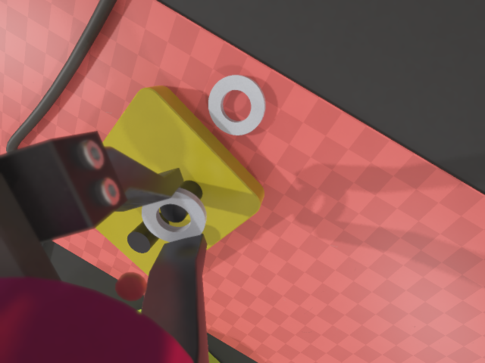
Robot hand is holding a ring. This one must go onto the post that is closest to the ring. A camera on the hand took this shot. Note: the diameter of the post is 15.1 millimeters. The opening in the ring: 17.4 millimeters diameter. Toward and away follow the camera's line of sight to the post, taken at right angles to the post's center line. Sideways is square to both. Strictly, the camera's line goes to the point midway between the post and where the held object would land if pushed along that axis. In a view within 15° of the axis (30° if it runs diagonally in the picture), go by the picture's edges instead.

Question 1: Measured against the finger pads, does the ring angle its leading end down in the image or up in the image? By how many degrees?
Can't tell exactly from this view: probably between 31° up and 3° up. I'd look again from closer, or from another side.

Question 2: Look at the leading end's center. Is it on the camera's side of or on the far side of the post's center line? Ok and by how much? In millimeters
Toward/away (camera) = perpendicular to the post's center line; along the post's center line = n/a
Camera's side, 4 mm

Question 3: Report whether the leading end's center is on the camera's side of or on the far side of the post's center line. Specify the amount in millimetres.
Camera's side, 4 mm

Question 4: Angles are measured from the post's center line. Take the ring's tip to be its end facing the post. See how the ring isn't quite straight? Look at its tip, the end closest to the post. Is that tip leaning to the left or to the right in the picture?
Left

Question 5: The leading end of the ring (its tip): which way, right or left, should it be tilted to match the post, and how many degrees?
Right, 11°
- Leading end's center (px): [175, 213]
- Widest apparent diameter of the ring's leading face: 63 px
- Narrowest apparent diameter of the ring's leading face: 49 px
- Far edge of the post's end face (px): [165, 218]
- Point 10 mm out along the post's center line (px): [163, 220]
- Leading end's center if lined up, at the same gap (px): [168, 214]
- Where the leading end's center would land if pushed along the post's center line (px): [179, 208]
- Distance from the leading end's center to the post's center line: 4 mm
